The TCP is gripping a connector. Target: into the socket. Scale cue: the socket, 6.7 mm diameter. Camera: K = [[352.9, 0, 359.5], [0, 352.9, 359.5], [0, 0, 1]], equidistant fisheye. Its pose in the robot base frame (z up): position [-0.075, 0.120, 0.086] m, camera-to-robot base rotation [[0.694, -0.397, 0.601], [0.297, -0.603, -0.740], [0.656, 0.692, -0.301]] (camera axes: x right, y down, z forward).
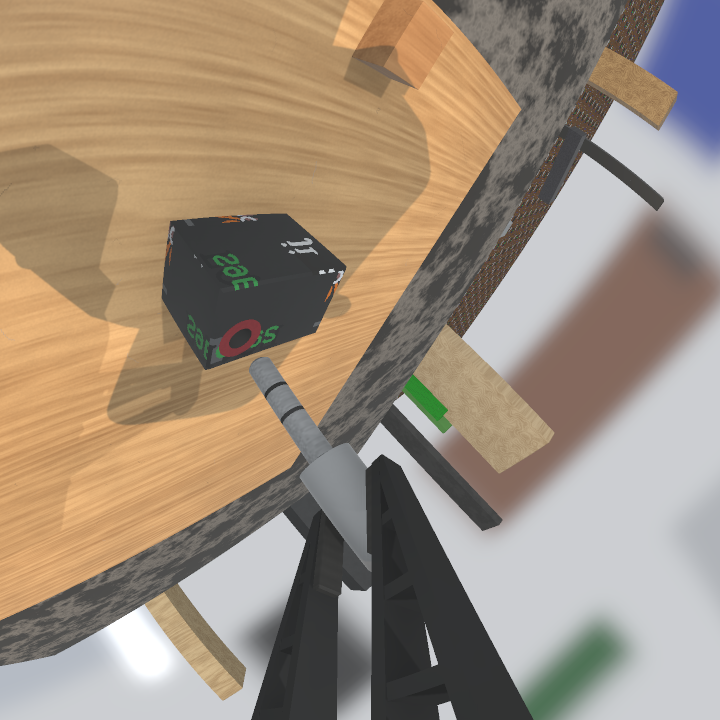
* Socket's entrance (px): [240, 338]
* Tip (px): [258, 363]
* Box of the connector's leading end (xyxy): [250, 356, 265, 369]
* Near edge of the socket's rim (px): [235, 332]
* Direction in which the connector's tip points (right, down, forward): [-0.60, -0.72, 0.36]
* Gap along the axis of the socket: 6 mm
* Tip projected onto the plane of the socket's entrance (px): [245, 346]

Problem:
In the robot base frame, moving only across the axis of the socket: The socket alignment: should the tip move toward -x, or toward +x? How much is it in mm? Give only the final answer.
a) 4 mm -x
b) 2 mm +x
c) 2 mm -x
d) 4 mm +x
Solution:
c

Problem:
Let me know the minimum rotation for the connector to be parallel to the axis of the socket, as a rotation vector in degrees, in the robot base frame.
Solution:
[1, 5, 0]

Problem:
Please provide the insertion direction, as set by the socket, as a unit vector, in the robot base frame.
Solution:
[0.00, 0.00, -1.00]

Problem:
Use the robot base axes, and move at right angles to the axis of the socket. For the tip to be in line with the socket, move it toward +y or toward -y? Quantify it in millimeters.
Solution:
4 mm +y

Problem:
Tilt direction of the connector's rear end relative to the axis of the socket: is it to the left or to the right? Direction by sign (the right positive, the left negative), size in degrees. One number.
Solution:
-4

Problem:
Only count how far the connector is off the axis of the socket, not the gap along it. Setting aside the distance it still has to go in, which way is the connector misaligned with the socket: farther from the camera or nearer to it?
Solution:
Farther

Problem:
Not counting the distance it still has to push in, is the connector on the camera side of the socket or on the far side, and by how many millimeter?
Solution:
On the far side, 4 mm.

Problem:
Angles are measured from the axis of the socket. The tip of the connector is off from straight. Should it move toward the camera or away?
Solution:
toward

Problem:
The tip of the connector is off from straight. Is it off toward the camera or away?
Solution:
away
